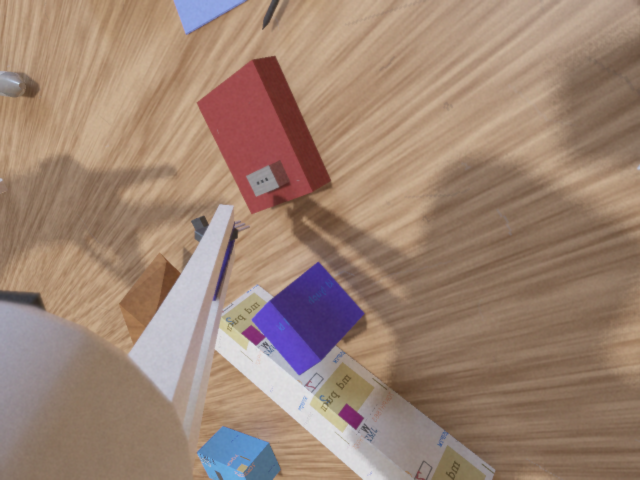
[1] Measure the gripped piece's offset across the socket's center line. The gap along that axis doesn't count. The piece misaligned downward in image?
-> Yes
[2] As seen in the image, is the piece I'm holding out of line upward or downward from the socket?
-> downward
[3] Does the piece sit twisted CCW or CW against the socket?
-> It sits twisted 35° CW.
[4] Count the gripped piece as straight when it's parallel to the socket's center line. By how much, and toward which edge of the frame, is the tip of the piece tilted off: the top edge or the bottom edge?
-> 7° toward the bottom edge
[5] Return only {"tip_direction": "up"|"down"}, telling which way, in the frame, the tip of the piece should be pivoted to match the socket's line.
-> {"tip_direction": "up"}
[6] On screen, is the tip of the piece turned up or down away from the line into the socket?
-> down
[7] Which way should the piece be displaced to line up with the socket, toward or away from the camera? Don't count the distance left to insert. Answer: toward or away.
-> toward
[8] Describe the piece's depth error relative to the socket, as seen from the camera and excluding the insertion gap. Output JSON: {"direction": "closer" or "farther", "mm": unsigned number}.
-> {"direction": "farther", "mm": 8.1}
